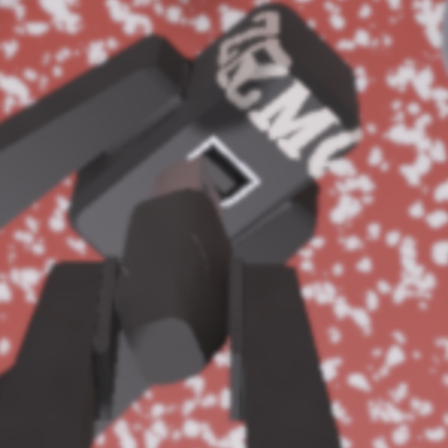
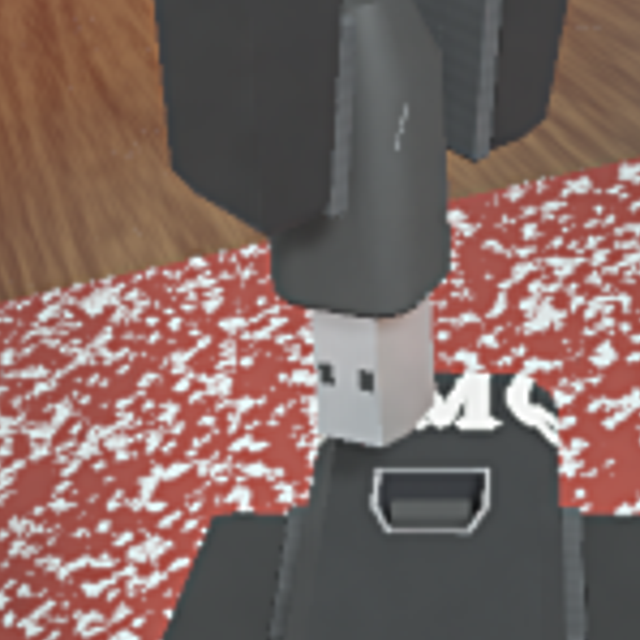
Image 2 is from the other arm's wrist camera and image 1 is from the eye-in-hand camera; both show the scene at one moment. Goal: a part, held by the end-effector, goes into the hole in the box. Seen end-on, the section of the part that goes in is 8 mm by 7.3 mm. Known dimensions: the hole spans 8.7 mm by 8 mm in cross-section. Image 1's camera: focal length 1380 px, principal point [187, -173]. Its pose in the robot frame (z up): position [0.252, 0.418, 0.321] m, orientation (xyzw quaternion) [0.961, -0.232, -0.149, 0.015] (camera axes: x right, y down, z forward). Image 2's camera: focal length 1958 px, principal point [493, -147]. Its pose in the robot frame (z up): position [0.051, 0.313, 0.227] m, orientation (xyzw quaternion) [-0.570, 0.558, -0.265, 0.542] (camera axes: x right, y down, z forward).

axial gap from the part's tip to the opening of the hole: 7.4 mm

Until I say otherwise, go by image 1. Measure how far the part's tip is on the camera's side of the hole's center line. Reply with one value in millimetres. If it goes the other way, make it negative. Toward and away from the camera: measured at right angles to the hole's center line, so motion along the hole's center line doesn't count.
+2.9

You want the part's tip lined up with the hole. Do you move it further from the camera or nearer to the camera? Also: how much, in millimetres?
further, 2.9 mm
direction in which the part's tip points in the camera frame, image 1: [0.06, -0.26, 0.96]
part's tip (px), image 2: [371, 420]
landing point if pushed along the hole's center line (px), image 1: [190, 156]

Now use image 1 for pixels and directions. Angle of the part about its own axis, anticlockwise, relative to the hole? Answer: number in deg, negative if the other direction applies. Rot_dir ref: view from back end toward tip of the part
-23

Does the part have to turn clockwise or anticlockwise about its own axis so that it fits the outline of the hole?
anticlockwise

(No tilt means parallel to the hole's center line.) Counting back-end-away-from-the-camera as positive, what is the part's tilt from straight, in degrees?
-4 degrees

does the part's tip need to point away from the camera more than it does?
no
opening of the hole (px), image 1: [214, 177]
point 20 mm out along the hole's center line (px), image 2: [428, 279]
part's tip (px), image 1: [187, 186]
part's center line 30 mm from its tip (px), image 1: [170, 319]
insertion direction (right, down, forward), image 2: [0.00, 0.96, 0.29]
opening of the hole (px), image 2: [430, 500]
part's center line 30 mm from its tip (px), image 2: [350, 66]
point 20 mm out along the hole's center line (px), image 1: [205, 264]
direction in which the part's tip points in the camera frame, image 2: [0.04, 0.97, 0.24]
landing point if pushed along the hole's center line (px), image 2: [373, 500]
